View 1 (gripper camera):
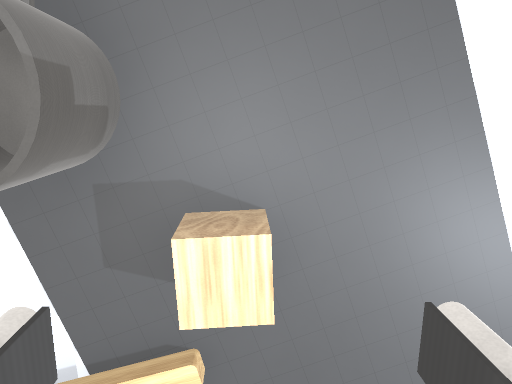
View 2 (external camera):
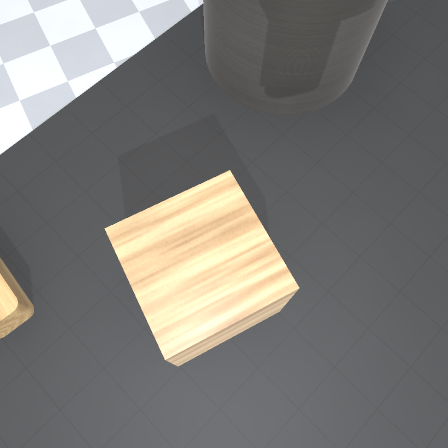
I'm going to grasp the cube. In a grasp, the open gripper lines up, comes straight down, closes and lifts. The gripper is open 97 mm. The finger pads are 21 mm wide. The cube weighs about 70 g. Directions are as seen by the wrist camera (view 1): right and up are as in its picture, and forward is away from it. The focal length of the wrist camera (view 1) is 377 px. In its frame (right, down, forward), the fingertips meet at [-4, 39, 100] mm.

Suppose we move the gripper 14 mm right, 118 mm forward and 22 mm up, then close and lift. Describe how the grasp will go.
A finger hits the cube on the way in.

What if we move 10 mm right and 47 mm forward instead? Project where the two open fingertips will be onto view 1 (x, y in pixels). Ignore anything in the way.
[145, 293] and [393, 291]

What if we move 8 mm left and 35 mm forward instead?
[86, 302] and [356, 299]

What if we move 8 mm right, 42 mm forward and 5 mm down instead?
[137, 311] and [394, 308]

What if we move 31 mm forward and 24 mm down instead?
[102, 376] and [382, 371]
